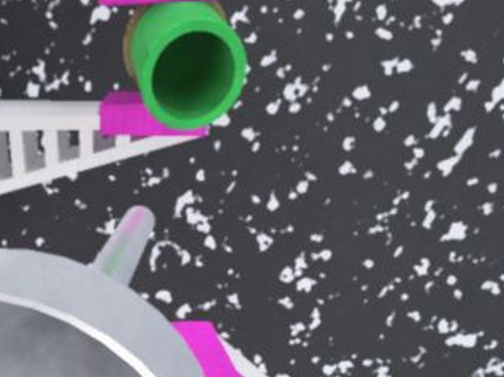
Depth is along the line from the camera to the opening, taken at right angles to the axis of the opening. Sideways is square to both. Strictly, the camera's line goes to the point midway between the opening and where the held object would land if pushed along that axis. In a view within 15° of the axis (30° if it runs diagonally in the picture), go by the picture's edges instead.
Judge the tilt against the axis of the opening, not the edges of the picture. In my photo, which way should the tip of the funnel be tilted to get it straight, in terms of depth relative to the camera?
Toward the camera

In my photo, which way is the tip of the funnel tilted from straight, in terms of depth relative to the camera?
Away from the camera

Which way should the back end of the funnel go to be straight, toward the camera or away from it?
Away from the camera, by 7°.

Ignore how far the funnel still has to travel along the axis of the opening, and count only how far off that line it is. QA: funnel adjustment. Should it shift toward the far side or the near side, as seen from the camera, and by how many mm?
Near side, 22 mm

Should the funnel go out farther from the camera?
No

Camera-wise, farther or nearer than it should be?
Farther

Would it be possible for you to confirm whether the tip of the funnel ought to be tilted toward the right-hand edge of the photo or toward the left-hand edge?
It ought to be tilted toward the left-hand edge.

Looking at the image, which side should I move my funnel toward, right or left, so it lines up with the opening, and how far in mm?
Right, 17 mm
